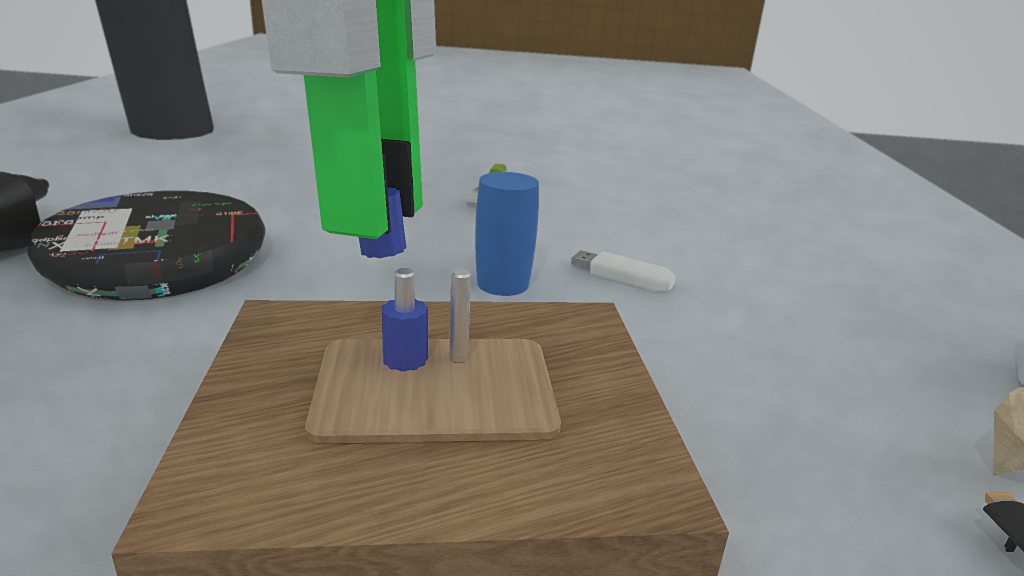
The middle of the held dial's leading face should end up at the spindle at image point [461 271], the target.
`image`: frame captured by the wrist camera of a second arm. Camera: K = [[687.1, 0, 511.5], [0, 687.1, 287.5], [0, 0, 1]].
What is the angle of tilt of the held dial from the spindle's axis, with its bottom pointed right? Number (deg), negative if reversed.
6

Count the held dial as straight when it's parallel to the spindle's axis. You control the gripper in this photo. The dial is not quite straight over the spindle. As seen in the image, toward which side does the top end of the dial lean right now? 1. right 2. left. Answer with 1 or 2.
2

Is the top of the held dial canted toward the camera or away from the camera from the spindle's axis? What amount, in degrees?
3° away

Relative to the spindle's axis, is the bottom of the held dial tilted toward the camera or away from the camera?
toward

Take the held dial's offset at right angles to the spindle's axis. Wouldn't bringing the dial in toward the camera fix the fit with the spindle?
Yes

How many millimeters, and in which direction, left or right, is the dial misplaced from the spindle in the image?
25 mm, left

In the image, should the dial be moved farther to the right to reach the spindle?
Yes
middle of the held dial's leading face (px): [383, 250]
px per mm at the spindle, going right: 3.2
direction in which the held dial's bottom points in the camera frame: [0.06, 0.91, 0.40]
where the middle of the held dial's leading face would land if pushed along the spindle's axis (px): [383, 252]
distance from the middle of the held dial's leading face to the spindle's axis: 29 mm
